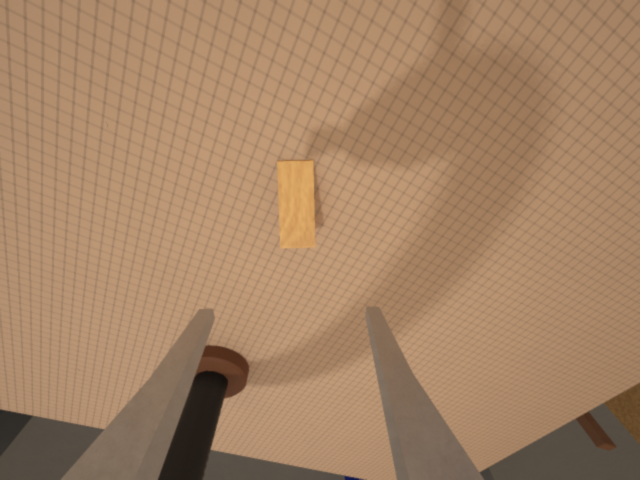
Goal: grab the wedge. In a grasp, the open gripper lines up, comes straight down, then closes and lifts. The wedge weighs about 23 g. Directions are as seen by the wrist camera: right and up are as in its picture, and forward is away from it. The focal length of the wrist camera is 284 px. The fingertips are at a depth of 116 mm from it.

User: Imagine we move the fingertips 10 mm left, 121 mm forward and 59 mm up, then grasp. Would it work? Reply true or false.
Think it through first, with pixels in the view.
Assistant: Open fingertips: (255, 205) and (330, 204)
Their height above the table: 24 mm
Way in: clear.
Between the pads: nothing. They close 5 mm short of it.
Answer: false

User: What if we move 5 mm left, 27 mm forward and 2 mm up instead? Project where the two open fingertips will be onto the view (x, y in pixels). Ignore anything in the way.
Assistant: (223, 294) and (347, 293)

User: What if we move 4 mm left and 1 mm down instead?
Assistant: (204, 316) and (357, 314)

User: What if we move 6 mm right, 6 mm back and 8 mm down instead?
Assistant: (223, 336) and (383, 333)

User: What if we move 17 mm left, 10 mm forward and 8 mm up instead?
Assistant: (183, 289) and (323, 288)

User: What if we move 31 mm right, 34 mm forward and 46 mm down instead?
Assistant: (297, 384) and (414, 382)

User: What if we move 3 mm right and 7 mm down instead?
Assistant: (221, 329) and (373, 326)

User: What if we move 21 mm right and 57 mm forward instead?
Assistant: (282, 288) and (384, 287)

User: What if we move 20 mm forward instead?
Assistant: (229, 301) and (358, 300)
